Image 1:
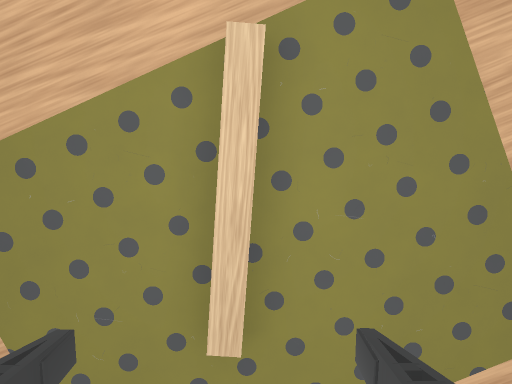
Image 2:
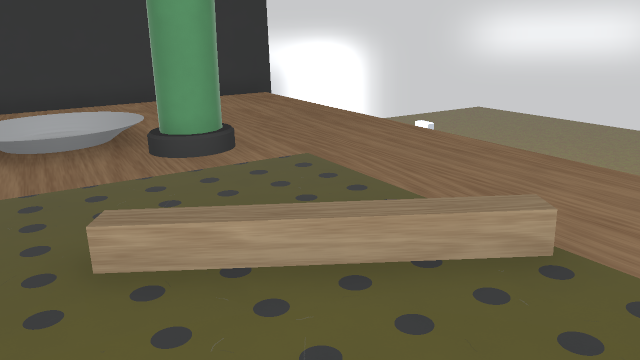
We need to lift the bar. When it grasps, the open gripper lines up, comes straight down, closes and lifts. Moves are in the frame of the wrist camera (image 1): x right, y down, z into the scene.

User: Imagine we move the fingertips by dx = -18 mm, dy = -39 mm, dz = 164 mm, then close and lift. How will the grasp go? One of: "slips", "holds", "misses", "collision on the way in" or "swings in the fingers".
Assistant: holds
